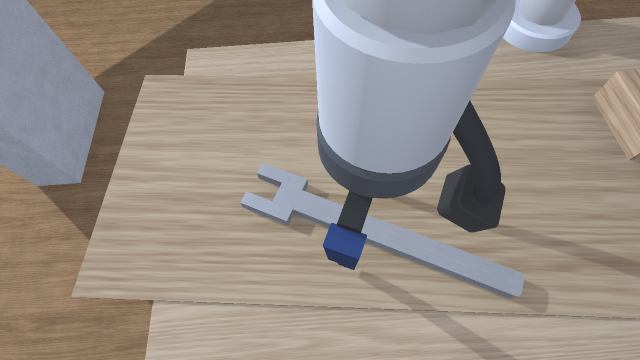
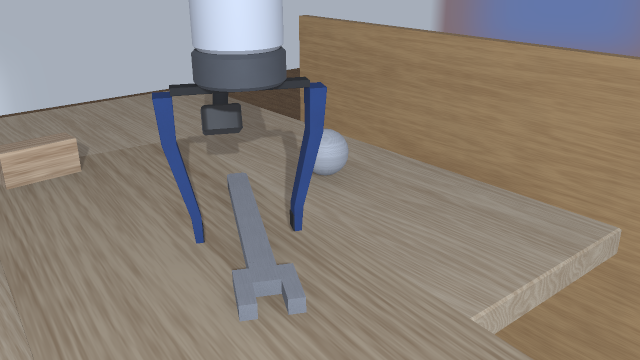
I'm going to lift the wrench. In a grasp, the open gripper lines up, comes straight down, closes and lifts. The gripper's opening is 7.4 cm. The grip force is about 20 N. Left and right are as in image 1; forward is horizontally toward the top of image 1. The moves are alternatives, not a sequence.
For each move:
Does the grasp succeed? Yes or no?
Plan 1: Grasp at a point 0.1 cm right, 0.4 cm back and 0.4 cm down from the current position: Yes
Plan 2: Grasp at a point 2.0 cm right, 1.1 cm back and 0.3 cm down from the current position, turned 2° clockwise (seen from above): Yes
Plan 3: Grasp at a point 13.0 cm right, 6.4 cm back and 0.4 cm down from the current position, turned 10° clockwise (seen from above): No
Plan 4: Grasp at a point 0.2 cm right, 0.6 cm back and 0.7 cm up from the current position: No
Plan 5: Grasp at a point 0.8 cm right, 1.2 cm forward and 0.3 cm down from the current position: Yes
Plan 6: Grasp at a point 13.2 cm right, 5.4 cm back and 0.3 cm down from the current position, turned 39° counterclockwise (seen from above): No
